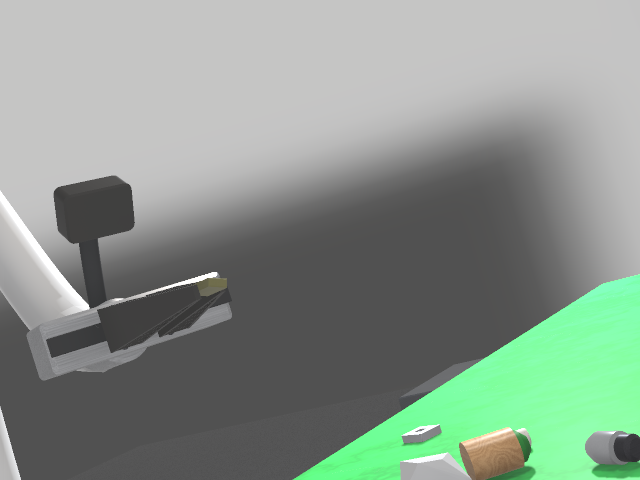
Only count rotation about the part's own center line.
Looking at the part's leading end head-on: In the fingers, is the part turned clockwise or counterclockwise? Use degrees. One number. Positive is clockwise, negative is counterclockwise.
19
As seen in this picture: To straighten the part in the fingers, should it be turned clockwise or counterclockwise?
Counterclockwise
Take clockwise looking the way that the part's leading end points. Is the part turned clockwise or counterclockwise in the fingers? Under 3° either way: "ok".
Counterclockwise
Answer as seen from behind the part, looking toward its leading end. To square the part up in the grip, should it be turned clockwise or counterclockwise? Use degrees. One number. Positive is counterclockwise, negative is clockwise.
-19
